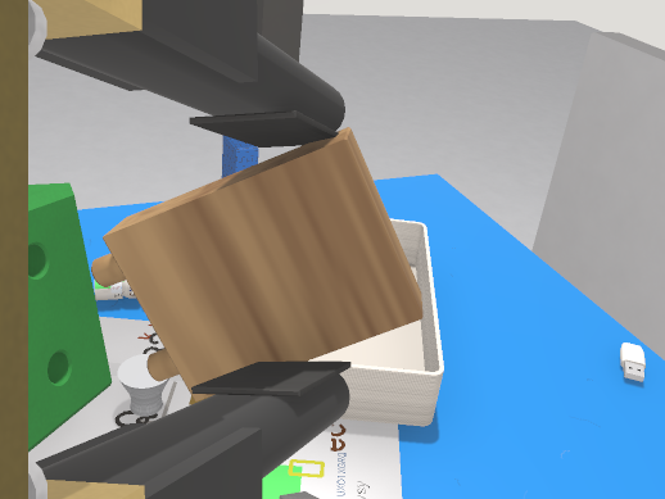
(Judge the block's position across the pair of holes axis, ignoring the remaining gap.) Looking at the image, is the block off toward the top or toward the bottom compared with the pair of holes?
It's off toward the bottom of the image.
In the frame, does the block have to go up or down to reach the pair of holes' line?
It has to go up in the frame.
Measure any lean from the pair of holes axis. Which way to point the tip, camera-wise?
Away from the camera.
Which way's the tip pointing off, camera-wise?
Toward the camera.
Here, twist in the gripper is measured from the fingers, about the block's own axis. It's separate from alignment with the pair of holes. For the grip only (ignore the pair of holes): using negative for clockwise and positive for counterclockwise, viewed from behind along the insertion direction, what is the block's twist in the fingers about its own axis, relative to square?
22°
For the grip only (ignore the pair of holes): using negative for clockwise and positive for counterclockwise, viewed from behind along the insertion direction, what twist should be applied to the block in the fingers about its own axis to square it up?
-22°
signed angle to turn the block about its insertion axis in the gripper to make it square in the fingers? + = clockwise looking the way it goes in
+22°
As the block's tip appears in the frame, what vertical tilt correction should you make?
Tip tilted up
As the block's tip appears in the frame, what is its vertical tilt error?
Tip tilted down
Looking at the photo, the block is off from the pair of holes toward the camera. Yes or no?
No
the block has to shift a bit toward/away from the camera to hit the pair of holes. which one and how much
toward, 7 mm
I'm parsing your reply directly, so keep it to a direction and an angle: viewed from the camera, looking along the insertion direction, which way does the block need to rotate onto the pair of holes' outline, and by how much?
clockwise 5°
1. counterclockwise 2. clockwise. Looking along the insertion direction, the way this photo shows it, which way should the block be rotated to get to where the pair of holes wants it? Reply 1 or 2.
2
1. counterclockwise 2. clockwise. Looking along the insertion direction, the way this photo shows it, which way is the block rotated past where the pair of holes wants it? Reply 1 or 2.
1
